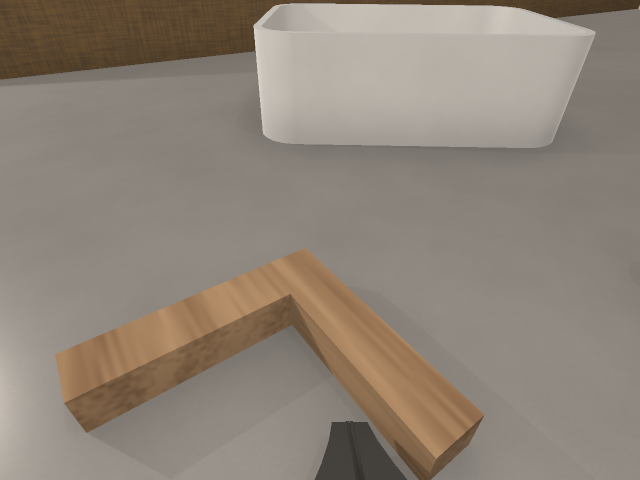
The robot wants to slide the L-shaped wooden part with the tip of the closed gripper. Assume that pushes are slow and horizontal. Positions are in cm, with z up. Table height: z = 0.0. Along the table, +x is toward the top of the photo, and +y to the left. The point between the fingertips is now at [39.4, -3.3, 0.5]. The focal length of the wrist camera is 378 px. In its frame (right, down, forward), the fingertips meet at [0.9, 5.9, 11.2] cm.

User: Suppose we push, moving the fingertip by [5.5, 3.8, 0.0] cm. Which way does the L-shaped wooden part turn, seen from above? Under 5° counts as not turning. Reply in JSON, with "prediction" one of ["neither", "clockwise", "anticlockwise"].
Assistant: {"prediction": "neither"}
